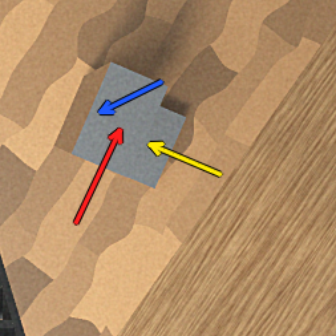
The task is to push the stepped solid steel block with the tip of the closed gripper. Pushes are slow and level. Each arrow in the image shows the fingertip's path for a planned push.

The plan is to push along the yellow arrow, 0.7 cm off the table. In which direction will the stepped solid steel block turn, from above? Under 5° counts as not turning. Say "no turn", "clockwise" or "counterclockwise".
no turn
